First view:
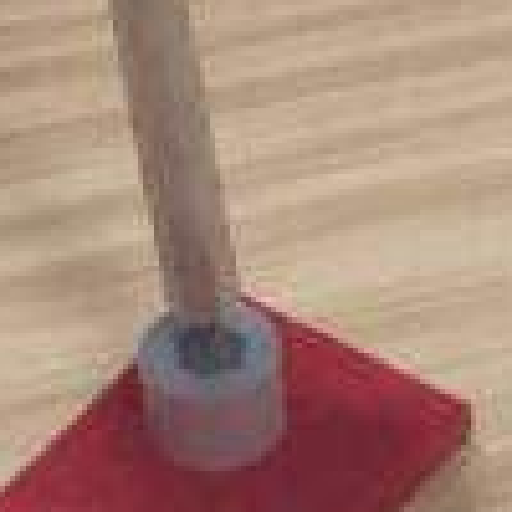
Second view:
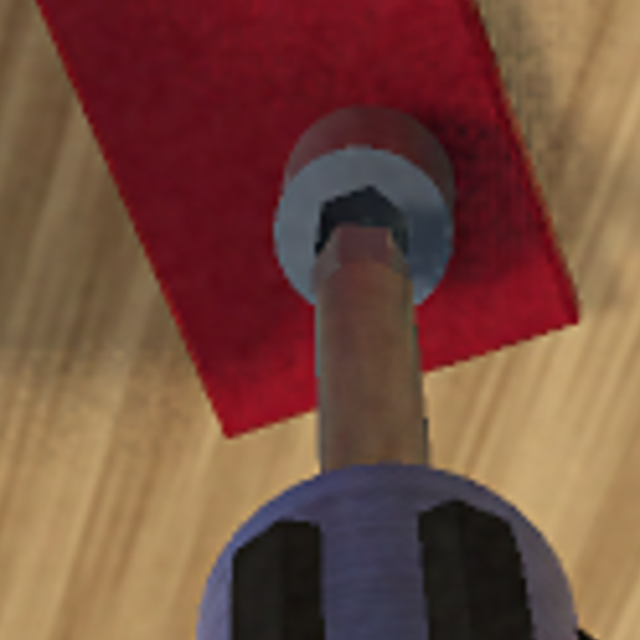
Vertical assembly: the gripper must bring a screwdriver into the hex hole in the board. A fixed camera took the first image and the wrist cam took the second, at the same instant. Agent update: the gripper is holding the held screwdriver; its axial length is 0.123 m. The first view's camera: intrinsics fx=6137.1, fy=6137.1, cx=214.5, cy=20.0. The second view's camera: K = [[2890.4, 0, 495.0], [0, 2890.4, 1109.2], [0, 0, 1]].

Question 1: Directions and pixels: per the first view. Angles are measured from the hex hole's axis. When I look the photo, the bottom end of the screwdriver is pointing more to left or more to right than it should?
right

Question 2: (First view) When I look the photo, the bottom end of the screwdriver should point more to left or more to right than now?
left

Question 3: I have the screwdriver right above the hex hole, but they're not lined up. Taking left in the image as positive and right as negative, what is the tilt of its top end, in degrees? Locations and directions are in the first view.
4°

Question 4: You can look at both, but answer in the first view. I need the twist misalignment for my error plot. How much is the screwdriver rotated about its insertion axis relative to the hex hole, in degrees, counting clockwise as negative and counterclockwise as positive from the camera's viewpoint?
-22°

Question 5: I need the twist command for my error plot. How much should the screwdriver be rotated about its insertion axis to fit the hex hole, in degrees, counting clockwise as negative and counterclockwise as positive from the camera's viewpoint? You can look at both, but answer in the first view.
22°

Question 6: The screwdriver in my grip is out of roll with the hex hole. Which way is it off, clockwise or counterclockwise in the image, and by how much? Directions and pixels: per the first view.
Clockwise, by 22°.

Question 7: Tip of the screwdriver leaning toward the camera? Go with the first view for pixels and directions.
Yes

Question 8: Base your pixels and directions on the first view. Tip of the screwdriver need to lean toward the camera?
No

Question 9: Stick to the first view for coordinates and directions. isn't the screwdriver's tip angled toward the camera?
yes
